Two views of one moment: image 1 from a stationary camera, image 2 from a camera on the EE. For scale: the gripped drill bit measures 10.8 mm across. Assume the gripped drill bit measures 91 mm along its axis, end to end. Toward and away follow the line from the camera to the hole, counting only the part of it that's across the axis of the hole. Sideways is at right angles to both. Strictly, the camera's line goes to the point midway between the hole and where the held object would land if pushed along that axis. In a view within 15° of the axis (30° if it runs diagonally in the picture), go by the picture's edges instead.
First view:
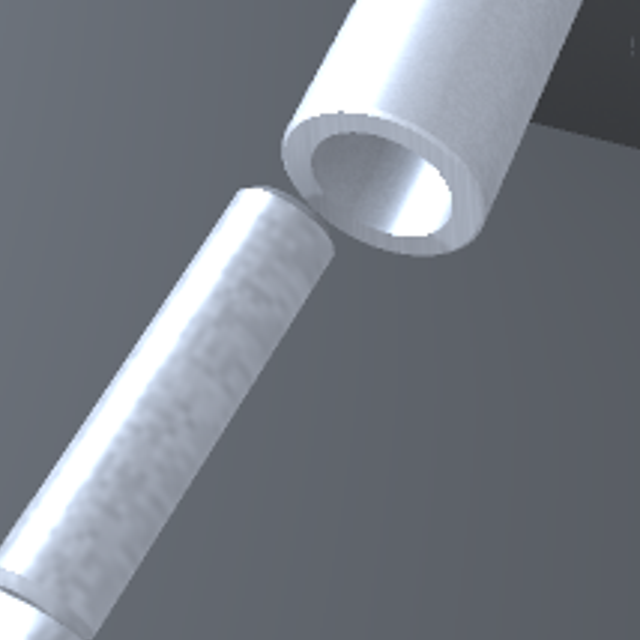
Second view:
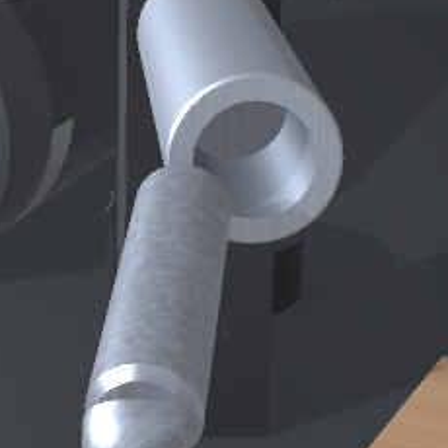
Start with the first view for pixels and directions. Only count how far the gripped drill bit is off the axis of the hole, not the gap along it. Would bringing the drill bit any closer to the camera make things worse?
No
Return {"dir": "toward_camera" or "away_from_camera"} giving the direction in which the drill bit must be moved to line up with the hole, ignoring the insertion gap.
{"dir": "toward_camera"}
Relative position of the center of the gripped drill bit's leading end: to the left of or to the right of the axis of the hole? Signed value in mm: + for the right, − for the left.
-6.3
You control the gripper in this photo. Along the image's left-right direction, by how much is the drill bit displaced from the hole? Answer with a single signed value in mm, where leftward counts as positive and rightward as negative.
+6.3 mm
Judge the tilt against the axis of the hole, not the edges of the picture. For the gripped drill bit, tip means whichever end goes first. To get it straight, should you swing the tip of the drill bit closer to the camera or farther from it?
farther
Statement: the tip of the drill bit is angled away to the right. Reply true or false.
true
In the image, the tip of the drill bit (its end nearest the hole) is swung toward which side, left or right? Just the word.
right
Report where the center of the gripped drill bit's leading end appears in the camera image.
[291, 215]
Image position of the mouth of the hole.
[381, 184]
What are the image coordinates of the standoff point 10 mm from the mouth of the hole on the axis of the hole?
[339, 270]
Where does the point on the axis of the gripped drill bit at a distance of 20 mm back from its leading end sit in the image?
[171, 400]
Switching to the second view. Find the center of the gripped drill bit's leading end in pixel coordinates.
[184, 202]
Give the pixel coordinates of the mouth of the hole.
[254, 160]
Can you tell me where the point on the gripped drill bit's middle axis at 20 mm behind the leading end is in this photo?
[166, 297]
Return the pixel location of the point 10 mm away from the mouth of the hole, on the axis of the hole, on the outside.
[266, 188]
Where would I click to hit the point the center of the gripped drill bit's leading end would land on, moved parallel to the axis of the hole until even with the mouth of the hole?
[182, 194]
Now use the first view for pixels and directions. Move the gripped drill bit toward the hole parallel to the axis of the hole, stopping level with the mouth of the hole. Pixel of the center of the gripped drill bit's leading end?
[303, 191]
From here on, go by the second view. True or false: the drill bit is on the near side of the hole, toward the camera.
False
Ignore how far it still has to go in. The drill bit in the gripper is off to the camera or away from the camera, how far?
Away from the camera, 1.3 mm.
